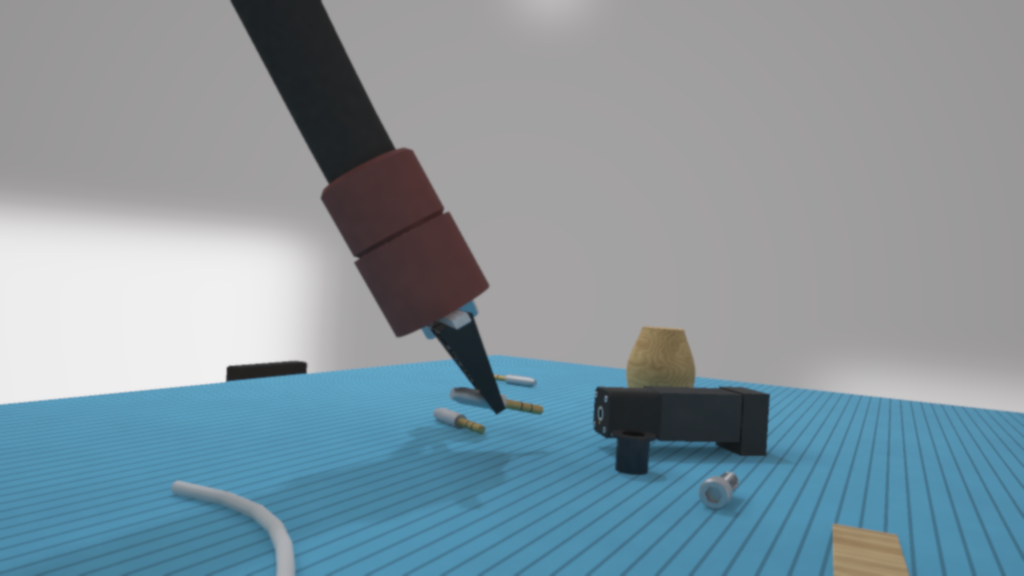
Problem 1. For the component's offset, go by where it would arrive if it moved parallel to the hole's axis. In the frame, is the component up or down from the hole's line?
It's up from the line in the frame.

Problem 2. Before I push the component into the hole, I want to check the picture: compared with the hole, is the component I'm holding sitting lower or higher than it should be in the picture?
higher

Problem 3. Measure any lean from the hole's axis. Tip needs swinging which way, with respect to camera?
Toward the camera.

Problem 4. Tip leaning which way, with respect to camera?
Away from the camera.

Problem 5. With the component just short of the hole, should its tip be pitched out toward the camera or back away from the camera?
Out toward the camera

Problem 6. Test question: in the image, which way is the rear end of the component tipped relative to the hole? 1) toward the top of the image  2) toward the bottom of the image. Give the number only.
1

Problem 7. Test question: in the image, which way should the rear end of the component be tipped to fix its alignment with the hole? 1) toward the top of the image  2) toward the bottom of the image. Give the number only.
2

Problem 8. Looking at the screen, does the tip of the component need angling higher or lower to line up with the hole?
Higher
